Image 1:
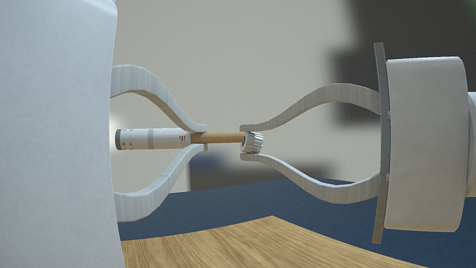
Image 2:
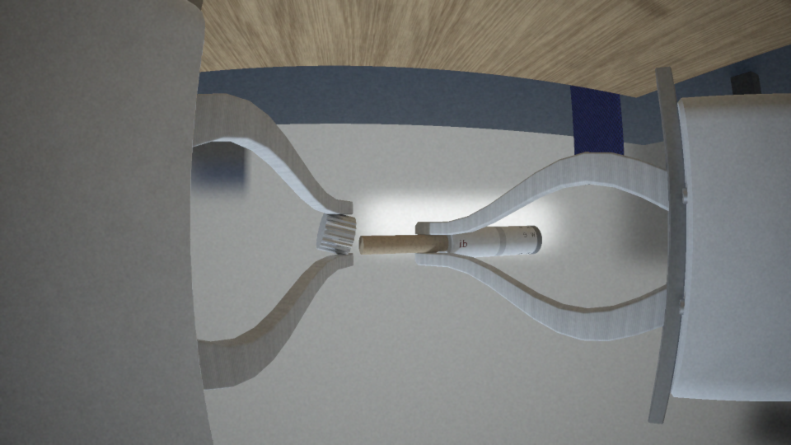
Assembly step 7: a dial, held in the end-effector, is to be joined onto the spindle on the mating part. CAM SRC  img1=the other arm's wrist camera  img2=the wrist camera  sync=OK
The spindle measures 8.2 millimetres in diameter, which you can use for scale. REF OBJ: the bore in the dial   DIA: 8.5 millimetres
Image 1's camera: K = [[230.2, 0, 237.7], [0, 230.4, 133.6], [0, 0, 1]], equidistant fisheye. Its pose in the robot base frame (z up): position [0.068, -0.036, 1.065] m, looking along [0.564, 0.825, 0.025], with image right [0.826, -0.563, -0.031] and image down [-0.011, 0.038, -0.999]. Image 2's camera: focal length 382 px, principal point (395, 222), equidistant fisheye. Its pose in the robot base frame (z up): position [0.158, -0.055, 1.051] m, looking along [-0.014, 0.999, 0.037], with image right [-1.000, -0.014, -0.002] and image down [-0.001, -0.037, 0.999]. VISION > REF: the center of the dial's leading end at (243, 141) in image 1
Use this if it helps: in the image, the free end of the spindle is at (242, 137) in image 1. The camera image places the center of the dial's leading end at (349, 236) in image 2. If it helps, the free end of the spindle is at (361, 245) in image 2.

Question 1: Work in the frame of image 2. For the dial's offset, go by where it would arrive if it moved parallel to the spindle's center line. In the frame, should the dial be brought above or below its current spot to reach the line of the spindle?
Below

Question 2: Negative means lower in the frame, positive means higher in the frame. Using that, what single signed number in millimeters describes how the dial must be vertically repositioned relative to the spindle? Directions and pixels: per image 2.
-4 mm

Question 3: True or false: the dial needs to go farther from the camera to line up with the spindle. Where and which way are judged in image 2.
False

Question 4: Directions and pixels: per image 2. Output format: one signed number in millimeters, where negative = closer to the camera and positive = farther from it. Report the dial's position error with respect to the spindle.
8

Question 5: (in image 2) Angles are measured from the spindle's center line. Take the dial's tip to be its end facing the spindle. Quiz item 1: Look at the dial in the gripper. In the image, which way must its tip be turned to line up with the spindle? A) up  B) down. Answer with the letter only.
A

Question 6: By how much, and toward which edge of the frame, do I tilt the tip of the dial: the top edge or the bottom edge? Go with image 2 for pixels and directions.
13° toward the top edge

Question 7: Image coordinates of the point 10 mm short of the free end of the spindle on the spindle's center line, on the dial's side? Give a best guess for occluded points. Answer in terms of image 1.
(254, 136)

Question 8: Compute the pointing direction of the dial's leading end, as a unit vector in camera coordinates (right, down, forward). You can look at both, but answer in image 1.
[-0.94, -0.22, -0.25]

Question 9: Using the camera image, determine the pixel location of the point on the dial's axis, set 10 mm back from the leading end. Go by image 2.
(328, 231)

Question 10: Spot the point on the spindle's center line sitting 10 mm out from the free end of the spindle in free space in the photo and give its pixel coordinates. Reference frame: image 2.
(338, 245)

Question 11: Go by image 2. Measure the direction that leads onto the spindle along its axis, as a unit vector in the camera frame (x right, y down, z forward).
[0.94, -0.01, 0.35]

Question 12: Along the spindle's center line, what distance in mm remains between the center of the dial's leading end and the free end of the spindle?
3 mm

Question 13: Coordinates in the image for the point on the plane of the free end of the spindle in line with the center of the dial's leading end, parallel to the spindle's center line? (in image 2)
(356, 236)

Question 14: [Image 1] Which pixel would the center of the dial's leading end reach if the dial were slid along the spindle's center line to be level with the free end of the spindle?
(240, 141)
